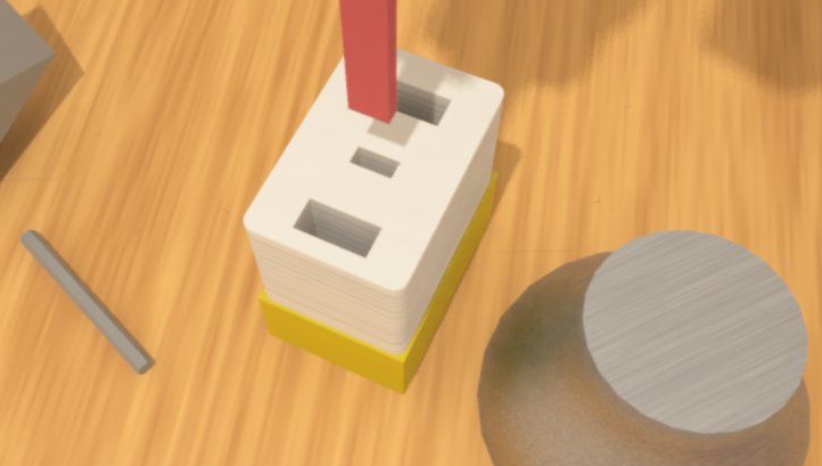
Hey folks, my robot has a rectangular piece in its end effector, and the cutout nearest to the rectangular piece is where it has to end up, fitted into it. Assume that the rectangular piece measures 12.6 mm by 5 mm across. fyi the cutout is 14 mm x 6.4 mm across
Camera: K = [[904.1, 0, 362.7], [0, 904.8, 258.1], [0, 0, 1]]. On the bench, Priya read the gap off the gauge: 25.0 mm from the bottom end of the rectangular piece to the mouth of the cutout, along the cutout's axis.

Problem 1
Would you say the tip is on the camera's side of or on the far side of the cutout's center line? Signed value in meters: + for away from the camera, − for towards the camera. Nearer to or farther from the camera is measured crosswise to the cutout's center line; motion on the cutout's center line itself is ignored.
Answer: 0.0007
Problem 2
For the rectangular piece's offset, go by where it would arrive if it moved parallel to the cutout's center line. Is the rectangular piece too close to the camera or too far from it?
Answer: Too far
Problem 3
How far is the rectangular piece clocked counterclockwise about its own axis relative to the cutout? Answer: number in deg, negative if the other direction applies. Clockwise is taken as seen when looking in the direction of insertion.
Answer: 0
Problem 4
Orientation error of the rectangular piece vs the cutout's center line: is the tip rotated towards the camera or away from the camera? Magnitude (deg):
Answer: 0°
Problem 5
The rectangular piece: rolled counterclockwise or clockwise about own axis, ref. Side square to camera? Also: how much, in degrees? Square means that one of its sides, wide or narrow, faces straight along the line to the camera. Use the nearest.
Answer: 28° clockwise
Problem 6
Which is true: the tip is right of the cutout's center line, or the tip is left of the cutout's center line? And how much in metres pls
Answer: 0.0001 m right
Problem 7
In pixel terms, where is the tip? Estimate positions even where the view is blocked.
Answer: [372, 109]
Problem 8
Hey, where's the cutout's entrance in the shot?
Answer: [374, 161]
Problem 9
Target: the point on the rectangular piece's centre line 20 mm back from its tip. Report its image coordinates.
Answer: [370, 63]
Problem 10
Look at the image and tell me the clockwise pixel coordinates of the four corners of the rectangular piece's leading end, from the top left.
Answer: [356, 95], [396, 110], [389, 124], [348, 108]
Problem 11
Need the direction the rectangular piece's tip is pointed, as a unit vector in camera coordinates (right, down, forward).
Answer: [0.03, 0.45, 0.89]
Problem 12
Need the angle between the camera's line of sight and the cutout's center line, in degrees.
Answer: 33
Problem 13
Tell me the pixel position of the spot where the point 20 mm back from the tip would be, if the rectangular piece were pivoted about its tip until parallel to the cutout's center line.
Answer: [369, 63]
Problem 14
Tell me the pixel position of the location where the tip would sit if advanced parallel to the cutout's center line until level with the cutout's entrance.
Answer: [375, 159]
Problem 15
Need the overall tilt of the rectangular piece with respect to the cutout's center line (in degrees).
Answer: 0
